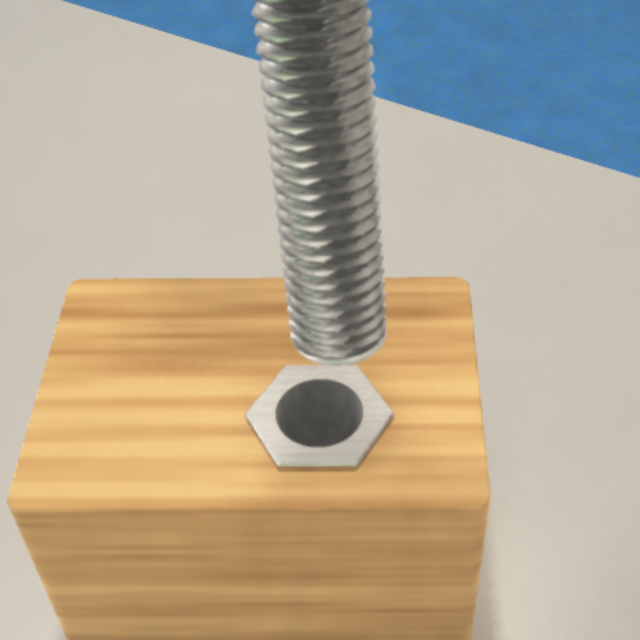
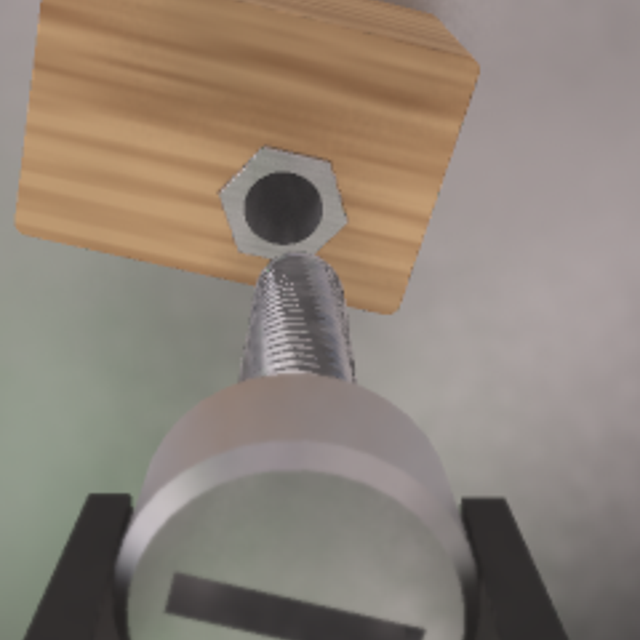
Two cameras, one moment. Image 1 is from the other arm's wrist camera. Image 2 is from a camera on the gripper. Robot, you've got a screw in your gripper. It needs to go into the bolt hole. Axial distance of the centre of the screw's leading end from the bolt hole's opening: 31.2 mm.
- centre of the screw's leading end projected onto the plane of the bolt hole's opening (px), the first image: (342, 432)
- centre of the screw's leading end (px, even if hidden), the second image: (298, 292)
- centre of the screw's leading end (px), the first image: (339, 337)
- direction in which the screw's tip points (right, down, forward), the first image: [0.05, 0.81, 0.59]
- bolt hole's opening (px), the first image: (319, 412)
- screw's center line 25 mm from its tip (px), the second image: (298, 334)
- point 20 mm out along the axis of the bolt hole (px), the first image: (315, 353)
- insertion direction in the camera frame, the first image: [0.01, 0.70, 0.71]
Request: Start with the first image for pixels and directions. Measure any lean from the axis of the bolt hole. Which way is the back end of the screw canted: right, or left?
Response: It's canted left.
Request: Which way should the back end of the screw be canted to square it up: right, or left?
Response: It should be canted right.
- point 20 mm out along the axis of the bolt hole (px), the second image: (281, 242)
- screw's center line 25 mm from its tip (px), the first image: (330, 233)
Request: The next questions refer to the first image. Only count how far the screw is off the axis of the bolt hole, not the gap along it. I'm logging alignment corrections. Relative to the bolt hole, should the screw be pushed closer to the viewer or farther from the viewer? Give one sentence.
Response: It should be pushed farther from the viewer.
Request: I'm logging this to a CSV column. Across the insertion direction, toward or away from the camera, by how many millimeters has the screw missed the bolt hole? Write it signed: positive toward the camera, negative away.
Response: 6.3
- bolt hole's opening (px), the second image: (283, 209)
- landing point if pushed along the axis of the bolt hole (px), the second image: (298, 234)
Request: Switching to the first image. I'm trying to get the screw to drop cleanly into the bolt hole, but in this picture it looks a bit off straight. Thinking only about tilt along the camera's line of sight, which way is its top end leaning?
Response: Away from the camera
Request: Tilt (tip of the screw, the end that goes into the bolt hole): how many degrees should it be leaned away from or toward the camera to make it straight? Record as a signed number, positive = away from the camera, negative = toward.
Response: 9.6°
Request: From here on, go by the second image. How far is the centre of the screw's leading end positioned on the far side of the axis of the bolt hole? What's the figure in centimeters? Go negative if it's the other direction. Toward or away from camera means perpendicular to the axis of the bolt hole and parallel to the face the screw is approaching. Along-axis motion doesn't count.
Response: 0.71
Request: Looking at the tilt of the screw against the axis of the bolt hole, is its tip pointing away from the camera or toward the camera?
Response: away
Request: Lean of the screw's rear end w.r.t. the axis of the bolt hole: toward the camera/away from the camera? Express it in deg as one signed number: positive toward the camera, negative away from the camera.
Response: 9.9
